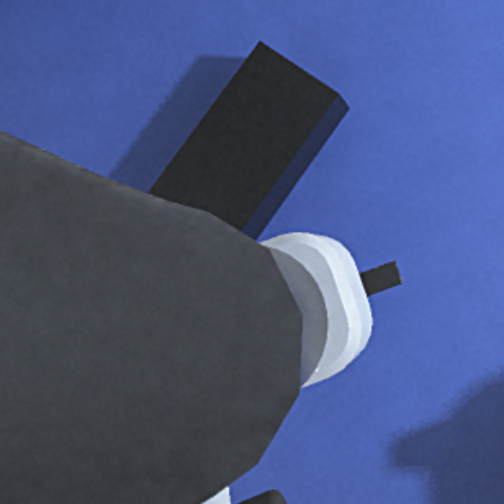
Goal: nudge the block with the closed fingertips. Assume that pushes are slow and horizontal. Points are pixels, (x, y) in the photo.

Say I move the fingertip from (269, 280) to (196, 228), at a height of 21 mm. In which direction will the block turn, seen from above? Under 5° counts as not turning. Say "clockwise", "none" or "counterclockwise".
clockwise
